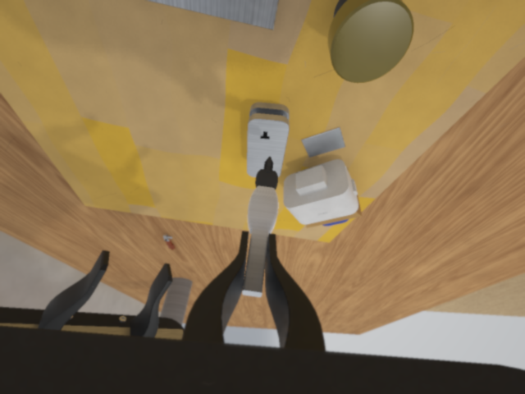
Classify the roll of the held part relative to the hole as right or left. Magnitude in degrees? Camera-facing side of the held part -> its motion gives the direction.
Unclear from this view: somewhere between 28° left and 8° right. I'd look again from closer, or from another side.
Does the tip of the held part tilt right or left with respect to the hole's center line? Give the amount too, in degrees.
right, 3°
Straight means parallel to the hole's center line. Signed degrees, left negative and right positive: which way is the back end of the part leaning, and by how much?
-3°
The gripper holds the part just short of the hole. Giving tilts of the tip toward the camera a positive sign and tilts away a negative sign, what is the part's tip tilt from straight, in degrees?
-5°
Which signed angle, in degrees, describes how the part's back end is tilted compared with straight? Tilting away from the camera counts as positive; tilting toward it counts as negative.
-5°
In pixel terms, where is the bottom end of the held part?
(269, 158)
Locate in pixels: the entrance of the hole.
(265, 135)
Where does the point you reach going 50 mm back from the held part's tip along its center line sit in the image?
(261, 220)
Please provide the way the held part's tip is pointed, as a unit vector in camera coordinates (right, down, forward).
[0.10, -0.76, 0.64]
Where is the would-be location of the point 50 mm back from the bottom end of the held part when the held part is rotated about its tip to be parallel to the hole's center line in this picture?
(265, 225)
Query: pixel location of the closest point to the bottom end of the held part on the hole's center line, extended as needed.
(263, 157)
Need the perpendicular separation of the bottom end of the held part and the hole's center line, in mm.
4.2 mm
